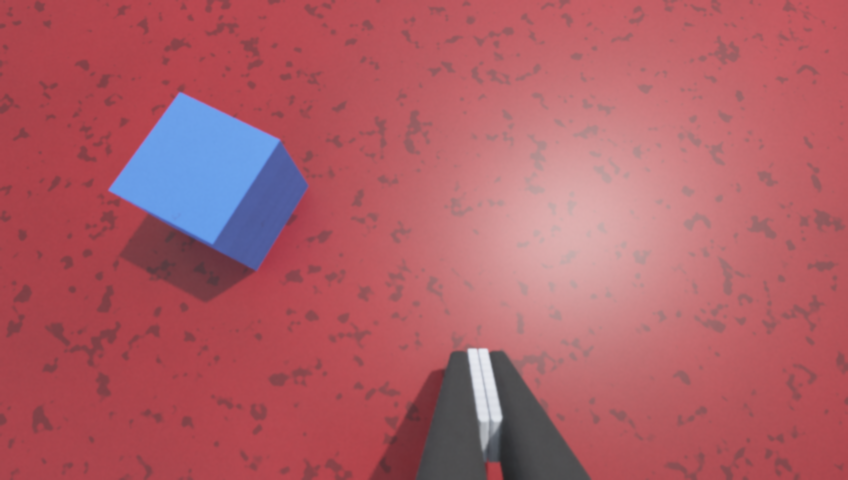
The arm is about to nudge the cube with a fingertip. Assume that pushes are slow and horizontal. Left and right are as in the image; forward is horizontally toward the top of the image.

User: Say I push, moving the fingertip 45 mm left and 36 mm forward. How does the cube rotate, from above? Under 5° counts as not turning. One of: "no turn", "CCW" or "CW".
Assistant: CCW
